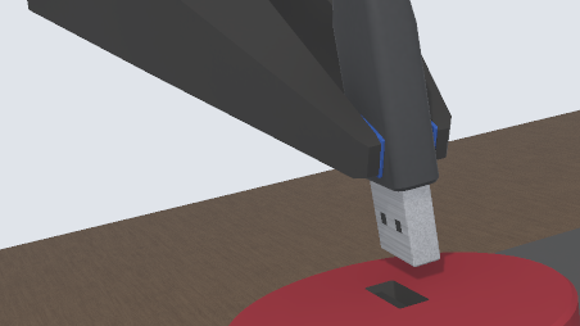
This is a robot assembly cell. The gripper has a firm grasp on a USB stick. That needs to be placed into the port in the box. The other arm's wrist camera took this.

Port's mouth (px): (395, 293)
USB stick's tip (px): (410, 253)
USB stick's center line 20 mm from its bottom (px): (389, 125)
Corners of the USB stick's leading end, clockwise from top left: (380, 248), (406, 240), (441, 259), (414, 268)
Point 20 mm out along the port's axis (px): (375, 157)
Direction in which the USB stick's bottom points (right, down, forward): [0.16, 0.93, 0.33]
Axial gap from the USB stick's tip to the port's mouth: 2.9 mm
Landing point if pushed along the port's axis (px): (412, 271)
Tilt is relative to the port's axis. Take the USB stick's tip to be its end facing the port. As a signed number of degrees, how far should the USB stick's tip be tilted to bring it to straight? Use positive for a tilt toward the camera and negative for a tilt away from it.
+3°
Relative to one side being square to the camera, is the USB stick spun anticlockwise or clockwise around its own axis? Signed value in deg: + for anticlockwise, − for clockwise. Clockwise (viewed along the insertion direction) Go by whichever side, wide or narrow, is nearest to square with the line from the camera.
23
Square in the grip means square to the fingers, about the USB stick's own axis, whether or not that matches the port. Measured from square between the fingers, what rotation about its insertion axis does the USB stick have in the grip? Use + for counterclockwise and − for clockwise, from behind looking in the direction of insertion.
-4°
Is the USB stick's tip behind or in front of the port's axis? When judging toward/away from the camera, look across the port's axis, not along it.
Behind
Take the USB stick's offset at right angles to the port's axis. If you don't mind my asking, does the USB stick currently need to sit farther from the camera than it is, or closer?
closer
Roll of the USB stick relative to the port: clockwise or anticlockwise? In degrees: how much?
1 degree clockwise
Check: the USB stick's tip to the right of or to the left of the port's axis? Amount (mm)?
2.9 mm right
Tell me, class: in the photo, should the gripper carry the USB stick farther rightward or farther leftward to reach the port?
It should carry it farther leftward.
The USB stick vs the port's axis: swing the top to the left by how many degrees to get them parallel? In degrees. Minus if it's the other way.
-1
